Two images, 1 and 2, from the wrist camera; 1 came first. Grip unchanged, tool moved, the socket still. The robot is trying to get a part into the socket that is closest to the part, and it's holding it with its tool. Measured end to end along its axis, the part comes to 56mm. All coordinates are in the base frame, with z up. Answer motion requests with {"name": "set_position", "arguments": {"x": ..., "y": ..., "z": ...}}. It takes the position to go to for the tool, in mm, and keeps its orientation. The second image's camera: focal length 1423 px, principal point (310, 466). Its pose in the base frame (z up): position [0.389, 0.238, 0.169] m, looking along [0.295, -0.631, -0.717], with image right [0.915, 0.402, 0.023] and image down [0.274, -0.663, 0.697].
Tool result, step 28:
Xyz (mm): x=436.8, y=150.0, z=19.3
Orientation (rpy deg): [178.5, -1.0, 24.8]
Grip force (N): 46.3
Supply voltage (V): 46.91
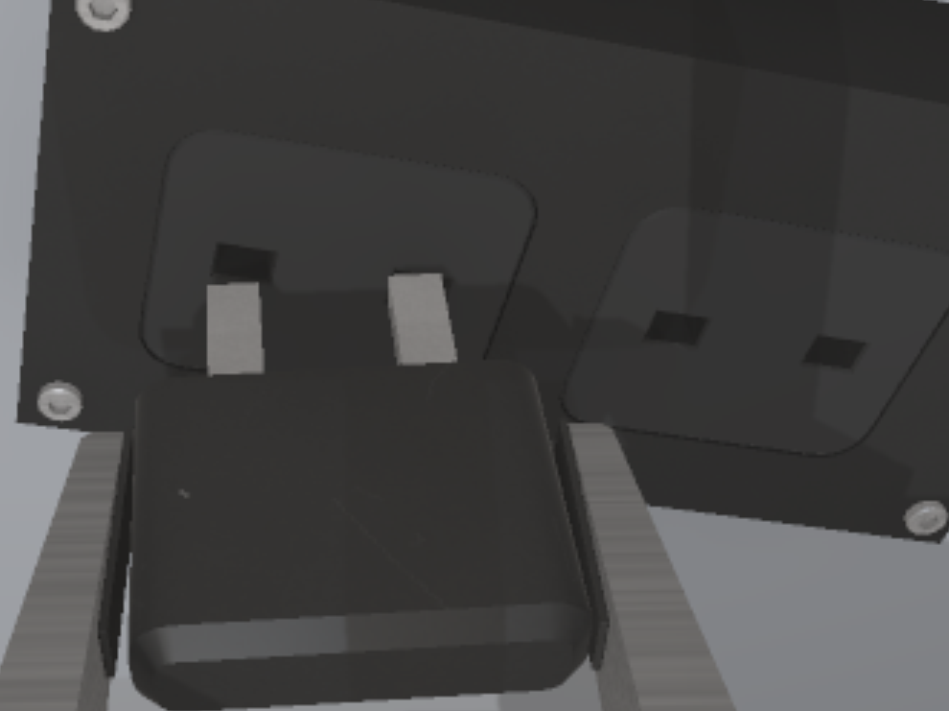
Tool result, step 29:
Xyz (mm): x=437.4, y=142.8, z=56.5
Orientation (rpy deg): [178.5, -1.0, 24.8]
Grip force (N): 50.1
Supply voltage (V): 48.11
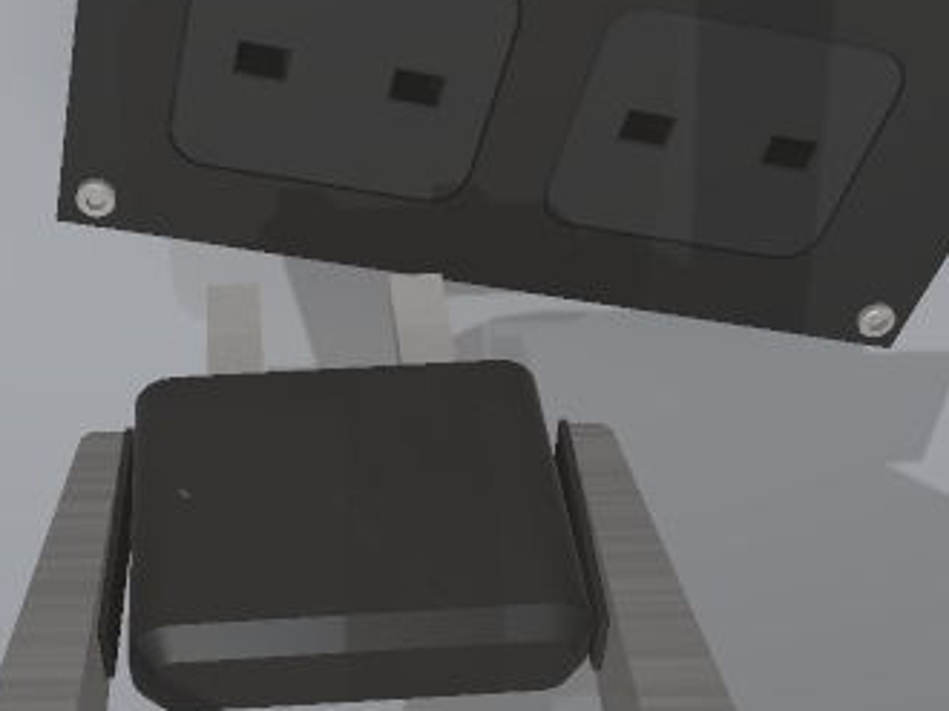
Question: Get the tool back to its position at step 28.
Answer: {"name": "set_position", "arguments": {"x": 436.8, "y": 150.0, "z": 19.3}}
